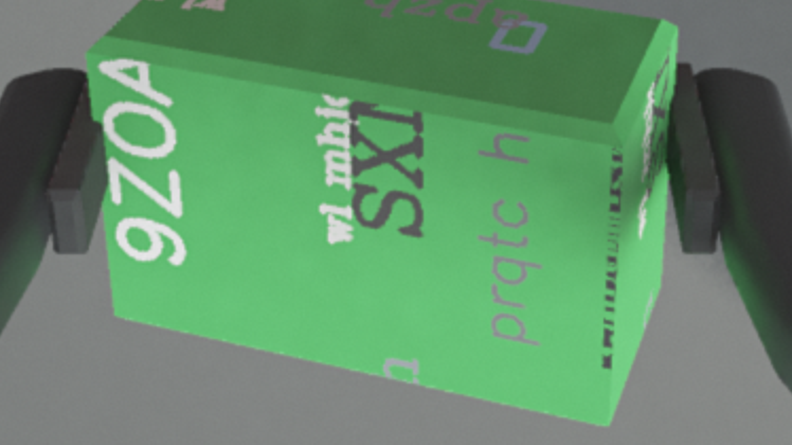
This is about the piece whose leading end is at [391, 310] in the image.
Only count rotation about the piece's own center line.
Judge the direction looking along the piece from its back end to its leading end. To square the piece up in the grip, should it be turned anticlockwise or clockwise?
anticlockwise
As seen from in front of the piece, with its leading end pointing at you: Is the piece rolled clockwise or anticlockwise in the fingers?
anticlockwise
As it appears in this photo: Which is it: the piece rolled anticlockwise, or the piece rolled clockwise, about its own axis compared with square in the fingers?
clockwise
